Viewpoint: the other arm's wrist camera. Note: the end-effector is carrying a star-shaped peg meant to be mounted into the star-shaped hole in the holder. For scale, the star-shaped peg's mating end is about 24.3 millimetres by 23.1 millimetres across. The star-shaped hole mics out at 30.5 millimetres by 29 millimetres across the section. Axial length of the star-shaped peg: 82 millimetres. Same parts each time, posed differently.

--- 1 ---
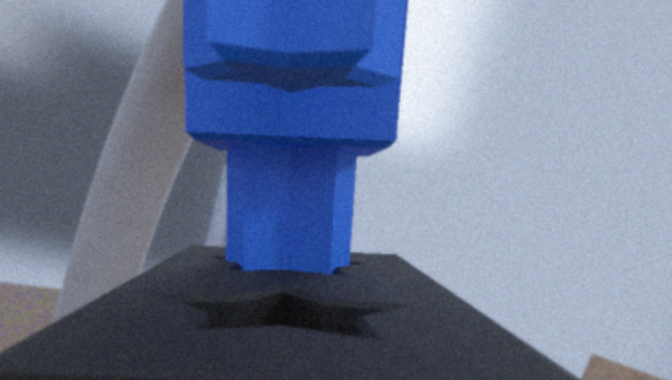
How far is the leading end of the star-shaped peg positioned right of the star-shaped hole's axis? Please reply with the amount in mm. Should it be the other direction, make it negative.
0.0

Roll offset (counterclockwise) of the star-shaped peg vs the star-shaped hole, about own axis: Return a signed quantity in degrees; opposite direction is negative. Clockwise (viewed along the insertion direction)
0

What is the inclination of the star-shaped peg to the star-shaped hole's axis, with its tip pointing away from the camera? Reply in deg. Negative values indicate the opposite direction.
0
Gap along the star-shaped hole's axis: 25.0 mm

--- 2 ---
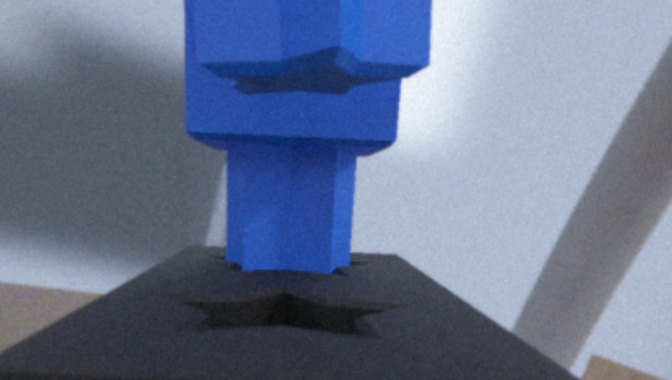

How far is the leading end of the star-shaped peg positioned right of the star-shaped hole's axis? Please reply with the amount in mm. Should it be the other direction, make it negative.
2.1

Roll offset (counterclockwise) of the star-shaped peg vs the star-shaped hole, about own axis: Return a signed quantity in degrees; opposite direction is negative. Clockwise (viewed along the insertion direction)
-25

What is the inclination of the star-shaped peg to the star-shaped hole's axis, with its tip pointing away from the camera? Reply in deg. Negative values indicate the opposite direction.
0
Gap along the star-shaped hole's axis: 24.7 mm

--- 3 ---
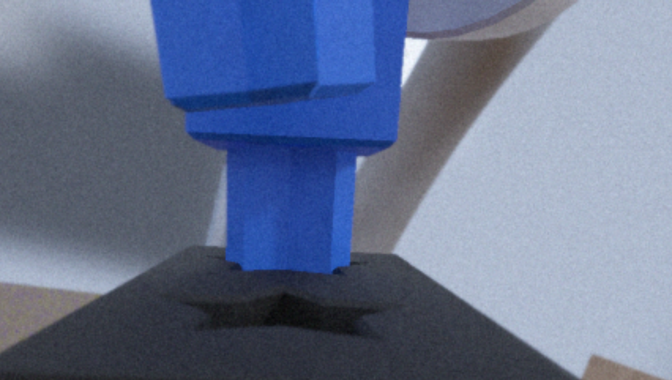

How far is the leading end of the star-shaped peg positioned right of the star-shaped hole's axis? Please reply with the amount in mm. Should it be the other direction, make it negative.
-2.8

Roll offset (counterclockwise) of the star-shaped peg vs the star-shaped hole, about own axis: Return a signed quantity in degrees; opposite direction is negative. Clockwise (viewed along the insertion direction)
-9

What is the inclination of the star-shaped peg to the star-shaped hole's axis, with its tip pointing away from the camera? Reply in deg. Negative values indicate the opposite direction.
5
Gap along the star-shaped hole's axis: 22.5 mm

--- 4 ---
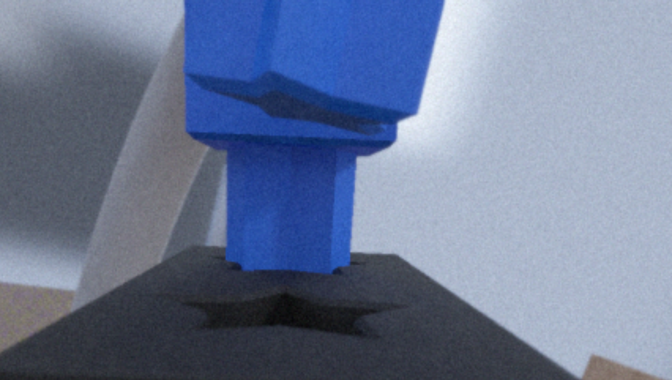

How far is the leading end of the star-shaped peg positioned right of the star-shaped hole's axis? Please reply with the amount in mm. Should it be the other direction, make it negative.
1.5

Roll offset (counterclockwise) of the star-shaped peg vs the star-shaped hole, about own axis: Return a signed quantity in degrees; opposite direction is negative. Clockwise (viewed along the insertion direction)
21

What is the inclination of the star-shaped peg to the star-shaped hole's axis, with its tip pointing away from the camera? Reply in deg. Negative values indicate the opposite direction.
-1
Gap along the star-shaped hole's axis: 21.4 mm

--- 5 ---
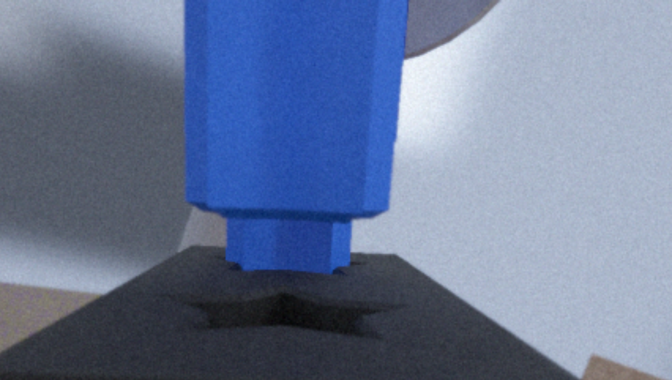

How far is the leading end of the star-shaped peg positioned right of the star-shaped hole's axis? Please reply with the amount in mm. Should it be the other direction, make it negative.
0.1

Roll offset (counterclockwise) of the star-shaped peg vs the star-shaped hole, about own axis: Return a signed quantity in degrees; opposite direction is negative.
0

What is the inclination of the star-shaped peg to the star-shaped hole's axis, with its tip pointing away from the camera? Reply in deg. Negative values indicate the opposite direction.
0
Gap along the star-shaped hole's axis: 10.6 mm
